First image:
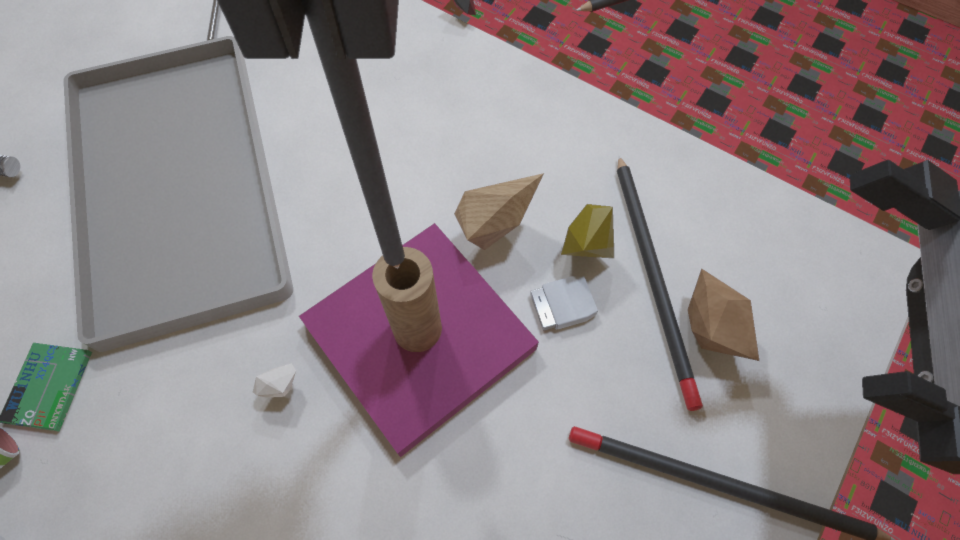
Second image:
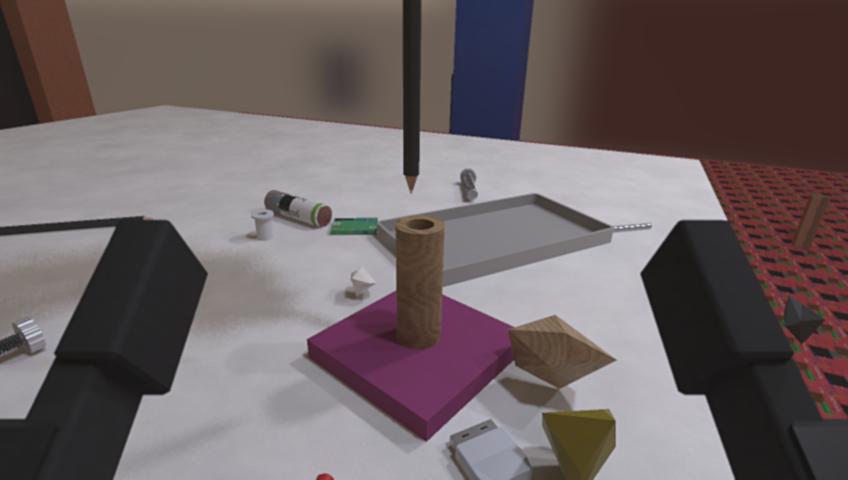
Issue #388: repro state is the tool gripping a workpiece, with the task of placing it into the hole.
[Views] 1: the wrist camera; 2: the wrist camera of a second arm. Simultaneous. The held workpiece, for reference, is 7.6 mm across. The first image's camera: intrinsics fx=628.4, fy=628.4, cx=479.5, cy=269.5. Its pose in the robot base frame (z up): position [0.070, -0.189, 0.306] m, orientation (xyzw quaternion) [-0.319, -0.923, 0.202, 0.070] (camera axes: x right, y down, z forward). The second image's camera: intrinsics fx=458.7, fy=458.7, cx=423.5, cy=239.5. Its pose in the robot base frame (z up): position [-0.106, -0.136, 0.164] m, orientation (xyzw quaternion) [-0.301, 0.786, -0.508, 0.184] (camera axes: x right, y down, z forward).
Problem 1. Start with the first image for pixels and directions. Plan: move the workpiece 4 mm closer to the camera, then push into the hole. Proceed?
No. That move goes the wrong way. Shift the workpiece 4 mm farther from the camera. Then push it straight in.
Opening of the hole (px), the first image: (402, 273)
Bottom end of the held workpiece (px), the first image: (397, 267)
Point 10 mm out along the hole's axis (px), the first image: (399, 263)
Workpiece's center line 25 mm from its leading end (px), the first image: (388, 236)
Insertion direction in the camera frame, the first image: [0.00, 0.42, 0.91]
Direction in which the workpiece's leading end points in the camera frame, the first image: [0.00, 0.42, 0.91]
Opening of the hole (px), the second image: (420, 224)
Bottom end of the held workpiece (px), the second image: (411, 193)
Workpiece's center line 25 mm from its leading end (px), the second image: (411, 140)
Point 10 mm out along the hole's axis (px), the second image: (420, 204)
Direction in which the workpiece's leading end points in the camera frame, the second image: [-0.02, 0.91, 0.42]
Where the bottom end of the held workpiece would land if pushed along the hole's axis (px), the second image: (411, 224)
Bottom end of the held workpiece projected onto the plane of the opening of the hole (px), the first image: (402, 284)
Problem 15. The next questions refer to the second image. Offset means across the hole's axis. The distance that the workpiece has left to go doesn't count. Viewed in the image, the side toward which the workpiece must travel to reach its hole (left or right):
Right
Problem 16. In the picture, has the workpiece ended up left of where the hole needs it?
Yes
